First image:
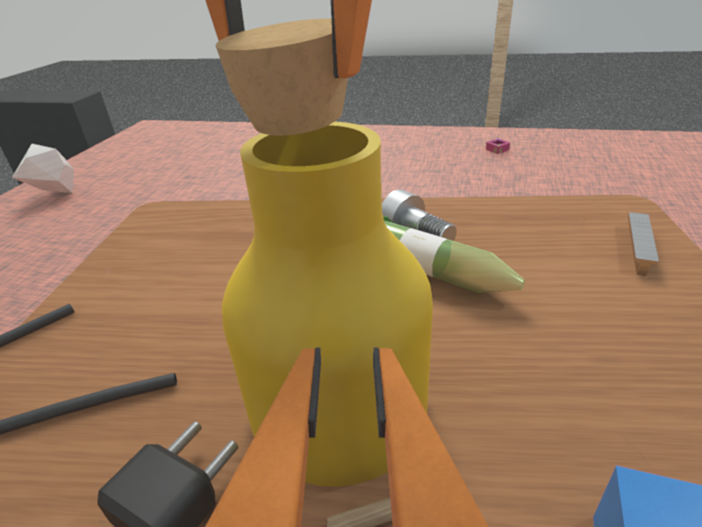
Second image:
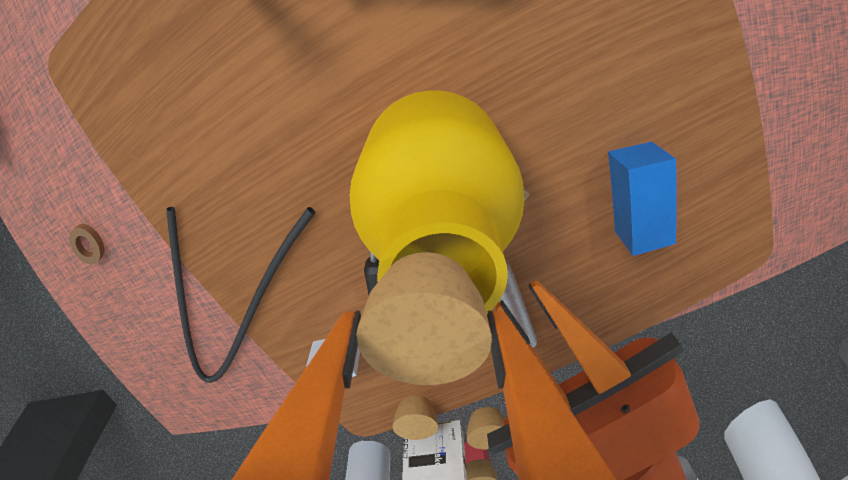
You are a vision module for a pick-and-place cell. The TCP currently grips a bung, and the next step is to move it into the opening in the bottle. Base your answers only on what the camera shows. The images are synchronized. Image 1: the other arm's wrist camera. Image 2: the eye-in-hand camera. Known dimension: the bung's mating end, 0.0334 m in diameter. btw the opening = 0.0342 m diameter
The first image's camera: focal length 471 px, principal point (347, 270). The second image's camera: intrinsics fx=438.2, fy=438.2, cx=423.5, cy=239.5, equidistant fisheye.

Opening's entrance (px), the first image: (310, 143)
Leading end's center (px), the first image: (298, 118)
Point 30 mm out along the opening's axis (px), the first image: (298, 30)
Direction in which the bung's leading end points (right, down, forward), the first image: [0.13, 0.80, 0.59]
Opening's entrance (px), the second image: (442, 280)
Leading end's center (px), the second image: (426, 288)
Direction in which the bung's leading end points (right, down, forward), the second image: [0.04, -0.55, 0.83]
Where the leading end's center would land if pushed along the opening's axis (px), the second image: (426, 276)
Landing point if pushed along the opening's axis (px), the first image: (300, 139)

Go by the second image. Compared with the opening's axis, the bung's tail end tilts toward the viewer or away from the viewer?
Away

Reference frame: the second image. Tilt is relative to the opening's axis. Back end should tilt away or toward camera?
toward

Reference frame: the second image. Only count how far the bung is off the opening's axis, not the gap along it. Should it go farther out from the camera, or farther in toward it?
Farther out from the camera, 2 mm.

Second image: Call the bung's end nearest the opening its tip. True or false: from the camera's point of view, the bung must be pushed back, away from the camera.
True

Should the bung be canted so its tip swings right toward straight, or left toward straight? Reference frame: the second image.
Left

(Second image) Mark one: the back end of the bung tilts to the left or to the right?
left
